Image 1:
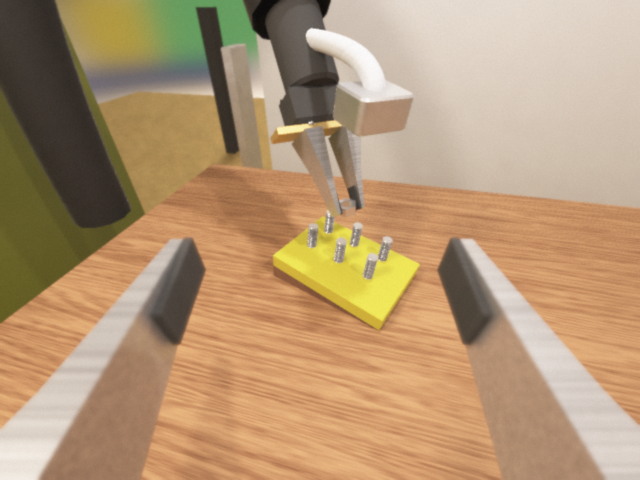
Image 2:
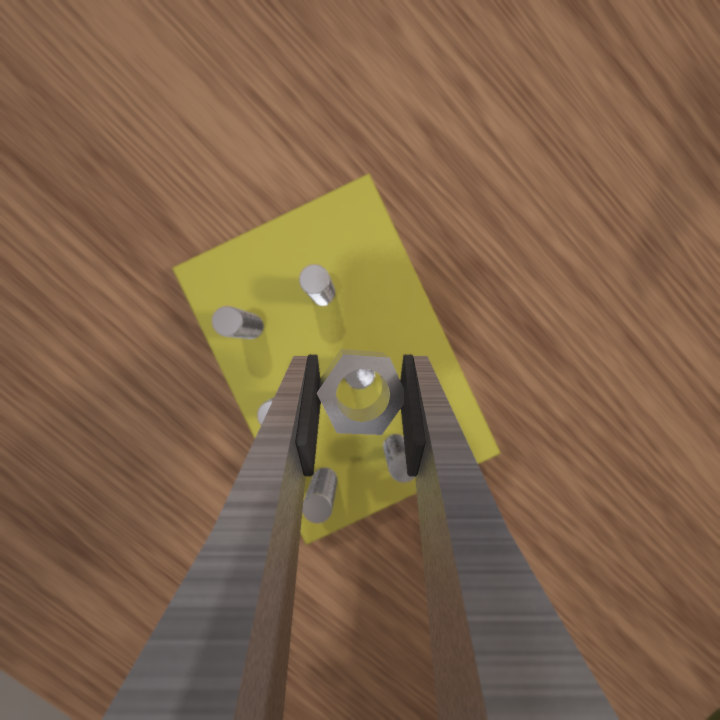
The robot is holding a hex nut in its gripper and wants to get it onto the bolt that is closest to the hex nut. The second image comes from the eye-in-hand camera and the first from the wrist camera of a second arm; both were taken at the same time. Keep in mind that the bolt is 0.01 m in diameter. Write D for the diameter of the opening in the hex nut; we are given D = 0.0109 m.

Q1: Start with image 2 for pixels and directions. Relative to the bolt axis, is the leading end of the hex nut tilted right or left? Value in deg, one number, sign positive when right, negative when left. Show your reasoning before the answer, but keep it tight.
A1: Leading end at [358, 385]
10 mm back along its center line: [364, 397]
If it were straight, that would be at [358, 391]
The difference has a component of 6.1 px right
At about 5.13 px/mm, that's 6.1 / 5.13 = 1.2 mm
Its tail end leans asin(1.2 / 10) = 7° that way, so its leading end points left
Answer: -7
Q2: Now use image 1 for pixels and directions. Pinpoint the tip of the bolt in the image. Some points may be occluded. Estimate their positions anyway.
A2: [341, 240]
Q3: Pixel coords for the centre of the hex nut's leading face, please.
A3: [346, 212]
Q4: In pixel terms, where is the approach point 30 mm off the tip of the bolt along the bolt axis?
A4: [346, 215]
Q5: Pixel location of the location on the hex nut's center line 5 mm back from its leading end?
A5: [346, 207]
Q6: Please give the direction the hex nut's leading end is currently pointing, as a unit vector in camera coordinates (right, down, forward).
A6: [0.08, 0.78, 0.62]
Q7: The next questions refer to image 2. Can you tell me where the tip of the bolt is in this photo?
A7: [359, 374]
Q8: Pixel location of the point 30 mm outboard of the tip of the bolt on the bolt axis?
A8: [358, 383]
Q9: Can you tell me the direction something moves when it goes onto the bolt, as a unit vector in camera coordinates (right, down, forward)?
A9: [0.00, -0.02, 1.00]
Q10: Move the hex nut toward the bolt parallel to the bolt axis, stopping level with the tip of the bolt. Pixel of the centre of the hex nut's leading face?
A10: [358, 374]
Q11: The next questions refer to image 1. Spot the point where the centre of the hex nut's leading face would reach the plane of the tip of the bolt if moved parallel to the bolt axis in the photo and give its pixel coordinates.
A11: [341, 240]
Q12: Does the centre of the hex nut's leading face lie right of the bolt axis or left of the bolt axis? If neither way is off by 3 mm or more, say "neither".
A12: neither
